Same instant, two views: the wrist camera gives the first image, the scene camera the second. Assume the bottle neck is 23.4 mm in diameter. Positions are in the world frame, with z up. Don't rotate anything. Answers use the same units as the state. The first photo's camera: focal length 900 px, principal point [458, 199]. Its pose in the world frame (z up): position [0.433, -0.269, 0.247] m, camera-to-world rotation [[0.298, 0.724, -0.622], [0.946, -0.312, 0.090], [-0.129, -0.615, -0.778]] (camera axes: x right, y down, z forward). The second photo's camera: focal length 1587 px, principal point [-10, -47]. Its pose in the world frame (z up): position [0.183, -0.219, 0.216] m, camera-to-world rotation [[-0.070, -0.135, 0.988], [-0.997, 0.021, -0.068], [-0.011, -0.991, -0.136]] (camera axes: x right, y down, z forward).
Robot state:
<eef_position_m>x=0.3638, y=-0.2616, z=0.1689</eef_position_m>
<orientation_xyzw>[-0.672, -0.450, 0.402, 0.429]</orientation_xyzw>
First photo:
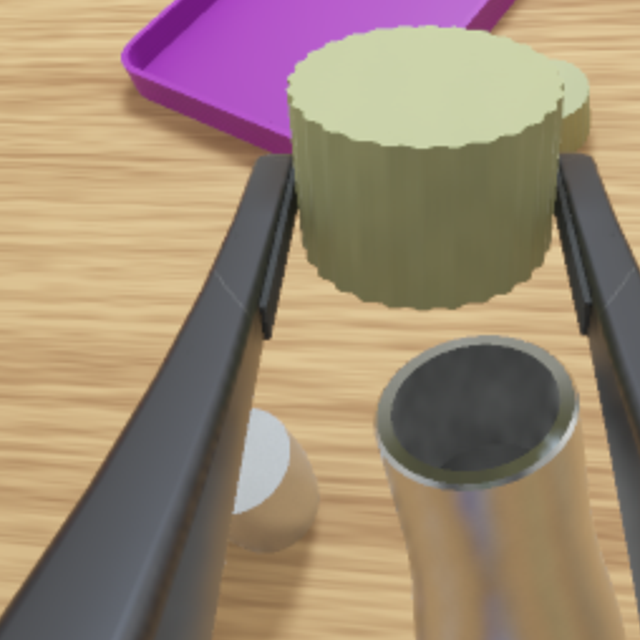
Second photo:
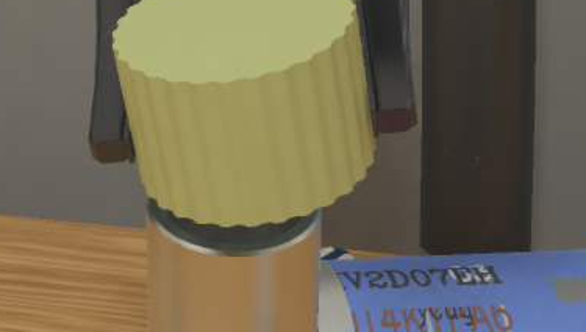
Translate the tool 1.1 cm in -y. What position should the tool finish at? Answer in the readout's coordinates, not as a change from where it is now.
x=0.3638, y=-0.2726, z=0.1689
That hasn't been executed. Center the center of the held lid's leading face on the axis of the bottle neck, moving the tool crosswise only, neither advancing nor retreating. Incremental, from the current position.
x=0.0124, y=0.0000, z=0.0041
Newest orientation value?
[-0.672, -0.450, 0.402, 0.429]
